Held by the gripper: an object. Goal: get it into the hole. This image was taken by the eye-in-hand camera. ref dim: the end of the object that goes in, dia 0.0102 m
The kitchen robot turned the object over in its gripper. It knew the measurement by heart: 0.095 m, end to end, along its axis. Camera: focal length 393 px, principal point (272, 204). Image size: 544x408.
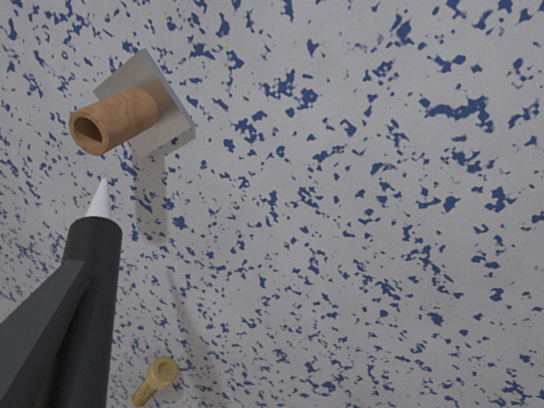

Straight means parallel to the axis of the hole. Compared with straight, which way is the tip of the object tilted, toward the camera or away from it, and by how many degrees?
Away from the camera, 23°
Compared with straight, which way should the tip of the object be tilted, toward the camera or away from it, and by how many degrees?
Toward the camera, 23°
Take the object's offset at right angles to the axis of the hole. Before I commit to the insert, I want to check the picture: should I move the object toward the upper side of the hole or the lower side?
Move it toward the upper side in the picture.
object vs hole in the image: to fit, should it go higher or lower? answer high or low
high
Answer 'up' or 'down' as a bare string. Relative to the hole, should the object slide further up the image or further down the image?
up
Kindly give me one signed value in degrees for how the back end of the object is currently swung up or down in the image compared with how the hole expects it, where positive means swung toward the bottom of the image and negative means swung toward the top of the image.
+26°
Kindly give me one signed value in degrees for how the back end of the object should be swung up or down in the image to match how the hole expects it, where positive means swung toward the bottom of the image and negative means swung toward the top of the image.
-26°
